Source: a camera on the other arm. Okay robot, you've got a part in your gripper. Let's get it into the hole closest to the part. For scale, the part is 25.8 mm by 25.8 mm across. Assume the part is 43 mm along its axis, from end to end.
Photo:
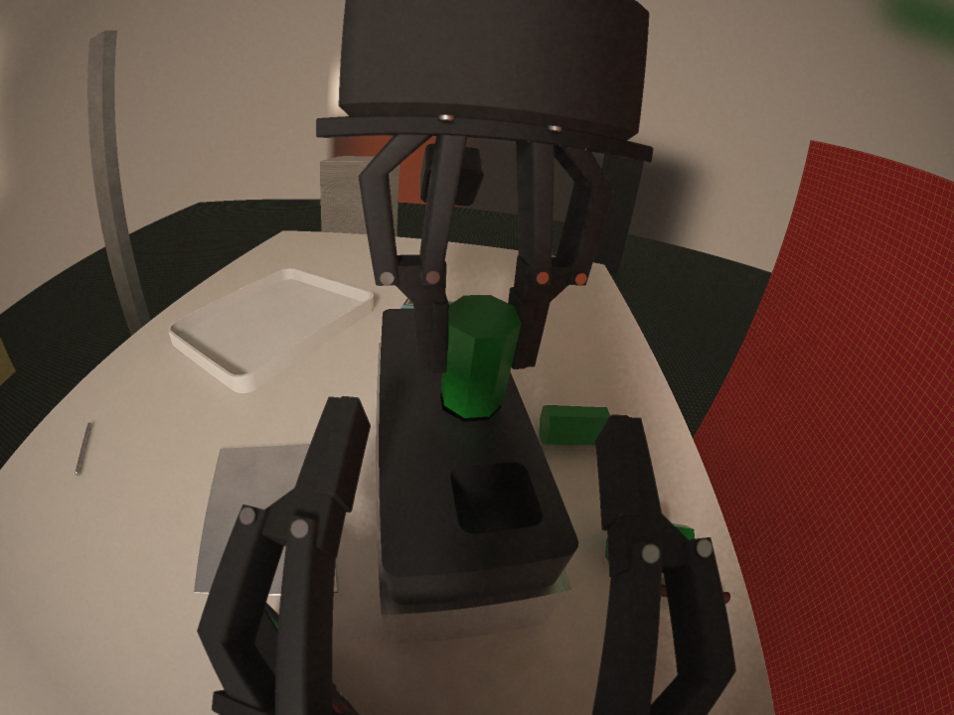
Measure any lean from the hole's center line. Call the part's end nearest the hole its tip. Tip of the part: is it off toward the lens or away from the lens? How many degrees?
Away from the lens, 8°
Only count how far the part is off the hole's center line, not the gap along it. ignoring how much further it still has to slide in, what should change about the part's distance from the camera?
make it farther
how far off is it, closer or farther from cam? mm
closer, 1 mm
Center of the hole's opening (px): (470, 400)
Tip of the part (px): (472, 394)
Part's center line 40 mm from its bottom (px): (482, 321)
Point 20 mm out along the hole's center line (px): (474, 363)
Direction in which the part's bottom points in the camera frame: [-0.10, 0.73, 0.67]
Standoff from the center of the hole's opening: 5 mm
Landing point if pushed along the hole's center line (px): (471, 402)
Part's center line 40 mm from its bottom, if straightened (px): (482, 312)
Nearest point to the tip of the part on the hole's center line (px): (471, 392)
